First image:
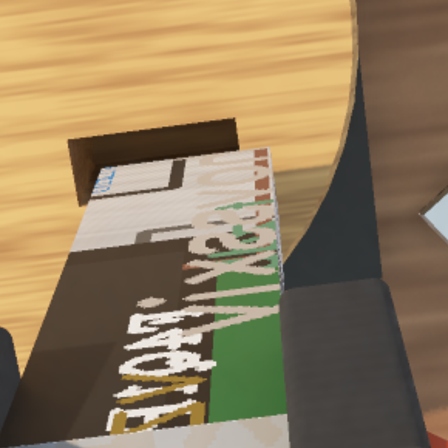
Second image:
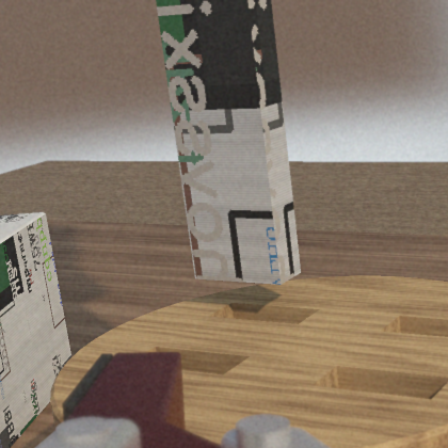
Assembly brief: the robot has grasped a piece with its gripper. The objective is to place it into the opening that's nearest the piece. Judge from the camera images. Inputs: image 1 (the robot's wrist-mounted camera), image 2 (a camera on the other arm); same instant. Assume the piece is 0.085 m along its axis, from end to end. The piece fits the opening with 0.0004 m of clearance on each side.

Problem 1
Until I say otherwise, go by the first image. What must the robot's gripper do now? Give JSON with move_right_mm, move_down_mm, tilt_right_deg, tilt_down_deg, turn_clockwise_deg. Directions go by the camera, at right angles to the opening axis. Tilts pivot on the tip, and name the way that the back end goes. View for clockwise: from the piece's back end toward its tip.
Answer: {"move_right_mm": -4.7, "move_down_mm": -1.7, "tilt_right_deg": 0, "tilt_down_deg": 0, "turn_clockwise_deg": 0}
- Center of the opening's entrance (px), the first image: (156, 162)
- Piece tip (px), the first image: (190, 189)
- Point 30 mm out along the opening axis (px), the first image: (141, 226)
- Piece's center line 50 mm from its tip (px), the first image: (171, 322)
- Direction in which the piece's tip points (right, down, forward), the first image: [0.00, -0.34, 0.94]
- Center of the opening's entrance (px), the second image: (263, 312)
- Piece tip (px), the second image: (247, 275)
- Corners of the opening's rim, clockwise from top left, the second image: (208, 316), (231, 302), (319, 309), (298, 324)
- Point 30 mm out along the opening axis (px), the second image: (246, 173)
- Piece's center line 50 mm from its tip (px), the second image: (217, 36)
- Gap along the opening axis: 7.3 mm
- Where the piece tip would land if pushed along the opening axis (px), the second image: (251, 307)
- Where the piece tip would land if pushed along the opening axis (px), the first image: (192, 175)
